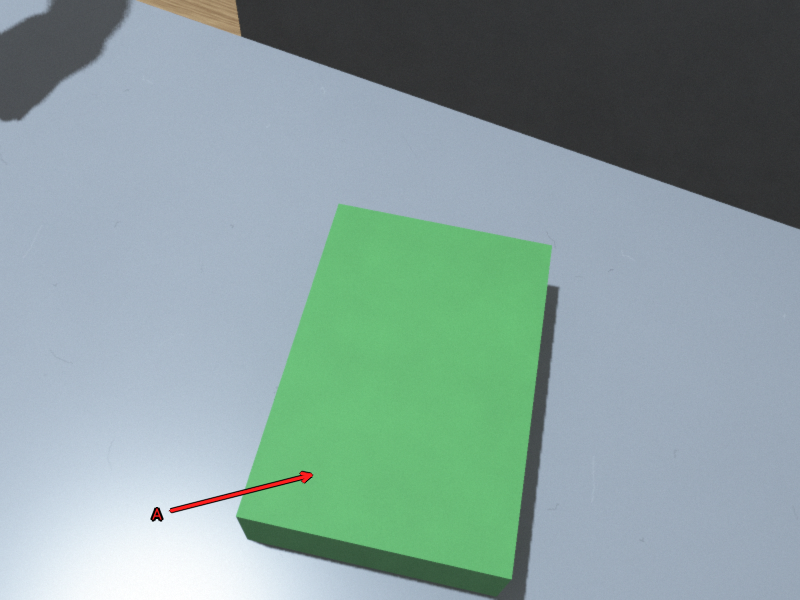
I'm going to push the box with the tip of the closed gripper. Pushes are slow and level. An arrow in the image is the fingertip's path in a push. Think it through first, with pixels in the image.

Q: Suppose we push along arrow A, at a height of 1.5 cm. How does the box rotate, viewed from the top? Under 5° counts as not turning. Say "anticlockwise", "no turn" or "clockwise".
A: Center of mass: (410, 382)
Path: (171, 510) to (310, 475)
Looking along the push, its line passes 3.3 cm right of the center of mass.
Pushing on the right turns it counterclockwise.
Answer: anticlockwise
